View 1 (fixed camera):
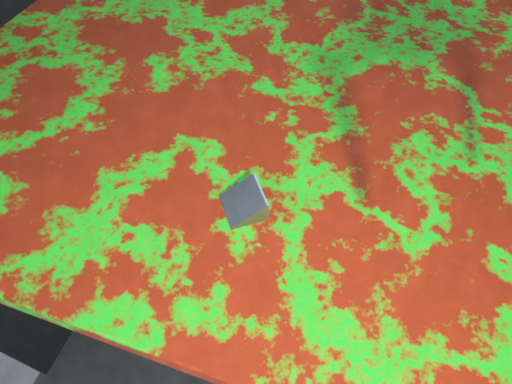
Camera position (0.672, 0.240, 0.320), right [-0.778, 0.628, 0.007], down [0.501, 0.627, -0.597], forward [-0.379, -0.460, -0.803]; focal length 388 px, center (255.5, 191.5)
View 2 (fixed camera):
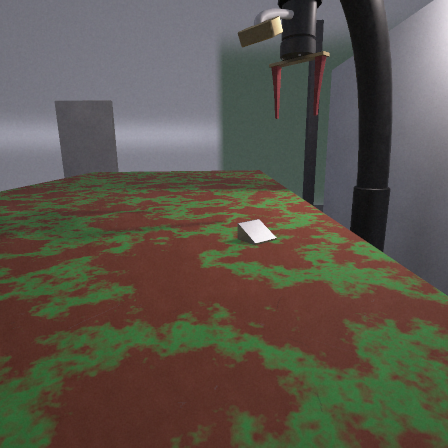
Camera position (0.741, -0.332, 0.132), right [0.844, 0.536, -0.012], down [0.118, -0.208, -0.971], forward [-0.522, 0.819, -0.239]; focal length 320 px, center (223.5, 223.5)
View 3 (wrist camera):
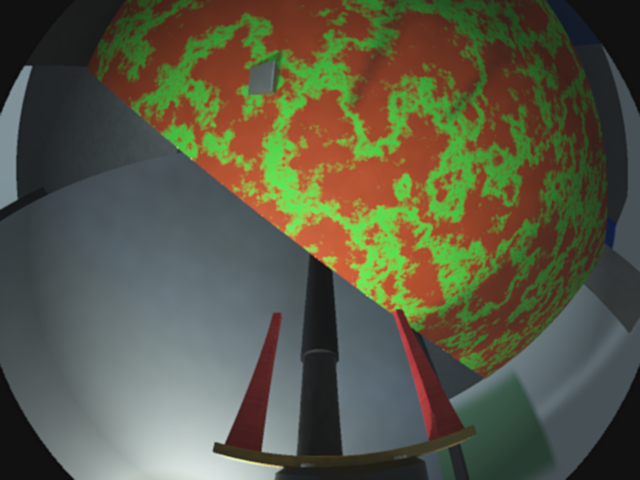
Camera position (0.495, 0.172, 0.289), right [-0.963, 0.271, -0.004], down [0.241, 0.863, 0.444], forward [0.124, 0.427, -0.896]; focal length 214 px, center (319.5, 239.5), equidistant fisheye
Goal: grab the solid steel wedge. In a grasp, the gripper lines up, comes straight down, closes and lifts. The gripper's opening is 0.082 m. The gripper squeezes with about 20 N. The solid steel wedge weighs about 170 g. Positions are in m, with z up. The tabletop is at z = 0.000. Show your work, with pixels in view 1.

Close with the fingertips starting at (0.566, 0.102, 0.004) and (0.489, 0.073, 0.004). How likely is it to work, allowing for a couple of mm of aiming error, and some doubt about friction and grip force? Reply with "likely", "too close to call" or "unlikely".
Open fingertips: (248, 244) and (289, 183)
Their height above the table: 0.004 m
Way in: clear.
The fingers overlap it by 0.020 m from their tips.
They meet a corner or a slope.
That's too steep for friction to hold.
Answer: unlikely
